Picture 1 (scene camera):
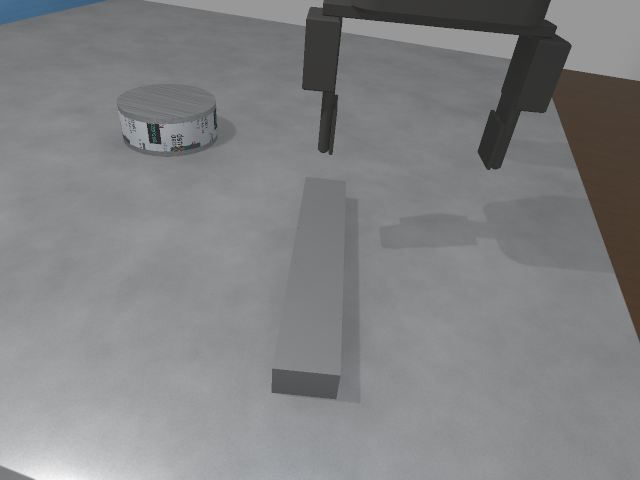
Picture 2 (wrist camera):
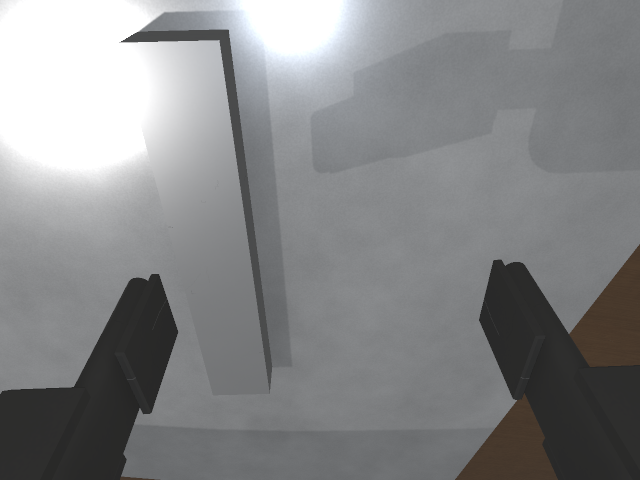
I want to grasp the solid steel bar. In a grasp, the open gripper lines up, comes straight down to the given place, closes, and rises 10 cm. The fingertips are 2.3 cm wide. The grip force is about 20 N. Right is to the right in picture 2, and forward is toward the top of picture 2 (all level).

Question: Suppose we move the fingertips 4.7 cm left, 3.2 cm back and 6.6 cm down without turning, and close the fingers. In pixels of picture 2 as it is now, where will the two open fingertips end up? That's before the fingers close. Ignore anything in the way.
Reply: (119, 254) and (318, 246)

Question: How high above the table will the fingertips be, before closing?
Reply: 0.8 cm

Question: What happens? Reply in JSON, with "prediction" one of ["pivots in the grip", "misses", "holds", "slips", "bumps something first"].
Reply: {"prediction": "holds"}
